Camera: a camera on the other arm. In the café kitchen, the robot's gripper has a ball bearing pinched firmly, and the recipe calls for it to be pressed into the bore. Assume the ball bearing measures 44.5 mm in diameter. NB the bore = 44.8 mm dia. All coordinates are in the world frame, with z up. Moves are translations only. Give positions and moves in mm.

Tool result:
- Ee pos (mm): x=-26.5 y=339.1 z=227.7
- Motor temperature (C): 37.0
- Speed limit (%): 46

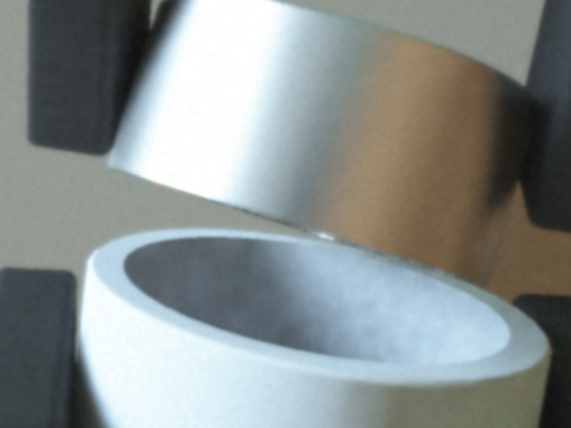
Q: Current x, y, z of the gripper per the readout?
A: x=-26.5 y=339.1 z=227.7
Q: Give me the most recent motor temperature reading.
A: 37.0 C
